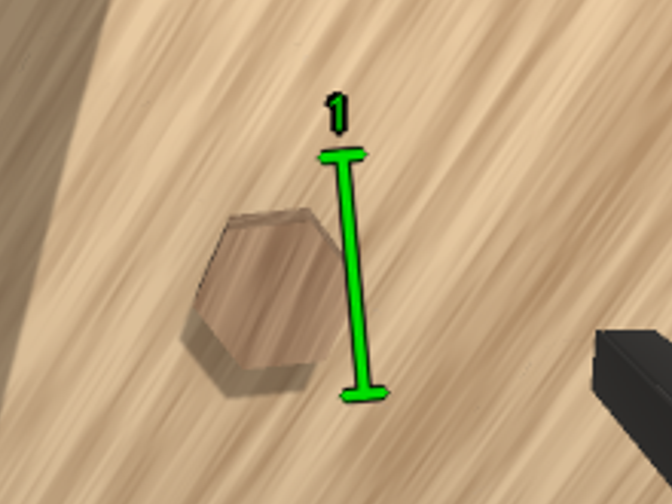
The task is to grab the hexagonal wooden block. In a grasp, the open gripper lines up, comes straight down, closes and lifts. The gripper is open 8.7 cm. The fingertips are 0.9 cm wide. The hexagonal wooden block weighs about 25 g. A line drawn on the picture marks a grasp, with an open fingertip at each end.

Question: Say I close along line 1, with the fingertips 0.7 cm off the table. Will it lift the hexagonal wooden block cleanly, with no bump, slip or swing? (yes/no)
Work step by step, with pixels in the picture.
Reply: Open fingertips: [342, 155] and [364, 394]
Way in: clear.
The fingers overlap it by 1.4 cm from their tips.
They meet a corner or a slope.
That's too steep for friction to hold.
Answer: no
